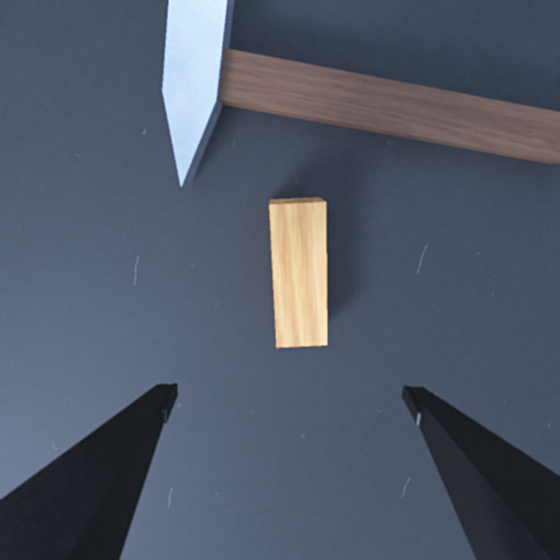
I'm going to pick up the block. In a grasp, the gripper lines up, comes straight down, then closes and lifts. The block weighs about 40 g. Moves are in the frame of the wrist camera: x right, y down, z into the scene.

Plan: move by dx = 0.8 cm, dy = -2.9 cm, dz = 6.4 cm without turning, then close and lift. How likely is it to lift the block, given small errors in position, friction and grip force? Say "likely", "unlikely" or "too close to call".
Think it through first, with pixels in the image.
Open fingertips: [218, 311] and [382, 313]
Their height above the table: 1.6 cm
Way in: clear.
The fingers overlap it by 1.1 cm from their tips.
Width at the pads: 3.0 cm
Once gripped, the pads press on it head-on.
Weight: about 40 g
Center of mass: [298, 272], 2.5 cm horizontally from the middle of where it's gripped
The pads can hold that.
Answer: likely

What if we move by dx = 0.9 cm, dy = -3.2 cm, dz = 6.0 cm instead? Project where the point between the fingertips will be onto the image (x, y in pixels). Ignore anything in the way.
[303, 308]

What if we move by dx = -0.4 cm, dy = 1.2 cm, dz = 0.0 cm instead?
[281, 416]
